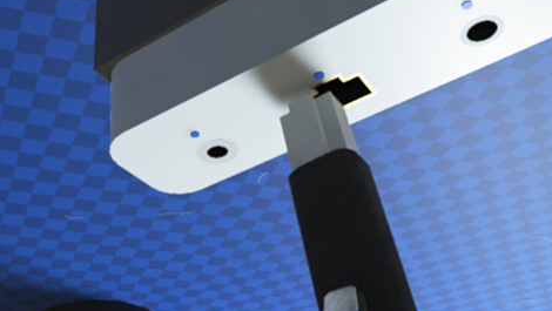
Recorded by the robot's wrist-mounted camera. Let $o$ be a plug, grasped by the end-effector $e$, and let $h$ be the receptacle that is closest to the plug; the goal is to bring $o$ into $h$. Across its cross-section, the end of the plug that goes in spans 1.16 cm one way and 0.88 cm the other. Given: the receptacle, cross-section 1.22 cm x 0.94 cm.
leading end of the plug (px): [311, 111]
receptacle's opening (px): [338, 96]
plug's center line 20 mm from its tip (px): [334, 193]
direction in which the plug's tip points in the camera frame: [-0.11, -0.74, 0.66]
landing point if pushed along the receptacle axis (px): [309, 102]
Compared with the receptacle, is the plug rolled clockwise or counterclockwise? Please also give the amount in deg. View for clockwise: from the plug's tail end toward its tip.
0 deg
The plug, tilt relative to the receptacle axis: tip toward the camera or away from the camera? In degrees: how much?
away, 1 deg
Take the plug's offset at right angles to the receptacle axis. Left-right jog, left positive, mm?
-6.0 mm
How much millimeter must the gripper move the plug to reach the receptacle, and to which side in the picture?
6.0 mm to the right
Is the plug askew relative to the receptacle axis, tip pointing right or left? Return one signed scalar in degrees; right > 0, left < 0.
-3
